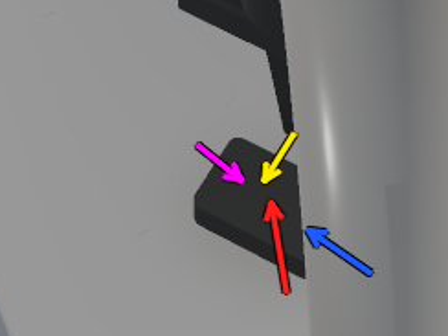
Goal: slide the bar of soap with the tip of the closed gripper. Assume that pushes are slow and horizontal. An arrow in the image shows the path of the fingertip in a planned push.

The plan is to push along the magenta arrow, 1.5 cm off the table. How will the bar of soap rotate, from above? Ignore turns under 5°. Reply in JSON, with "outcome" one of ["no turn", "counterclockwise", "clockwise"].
{"outcome": "no turn"}
